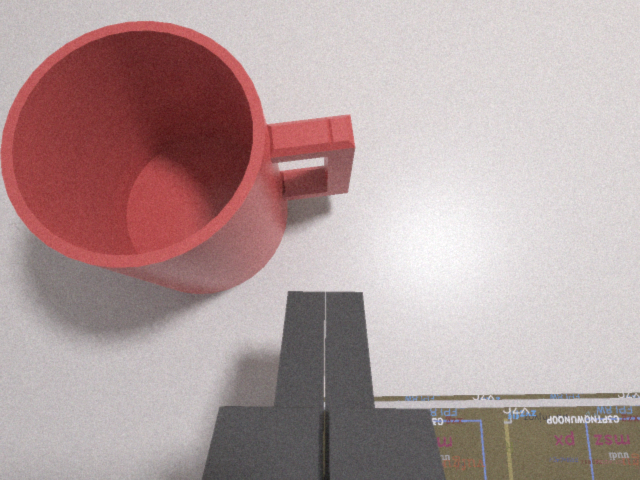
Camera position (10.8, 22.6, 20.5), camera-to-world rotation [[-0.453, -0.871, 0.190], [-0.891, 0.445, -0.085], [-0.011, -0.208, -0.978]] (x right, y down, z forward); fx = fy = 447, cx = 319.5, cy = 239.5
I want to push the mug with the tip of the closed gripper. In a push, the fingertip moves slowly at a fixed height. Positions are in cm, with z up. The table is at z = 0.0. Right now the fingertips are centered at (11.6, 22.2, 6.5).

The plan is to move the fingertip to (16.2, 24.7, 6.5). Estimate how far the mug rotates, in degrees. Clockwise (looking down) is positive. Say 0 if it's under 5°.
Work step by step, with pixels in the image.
The push goes from (325, 305) to (191, 213).
In the image, it goes mostly left.
The center of mass is at (197, 186). Projected to the push's height, it's at (172, 156).
The push's line passes below the center of mass.
Pushing left, below the center of mass, turns it clockwise.
Answer: 18
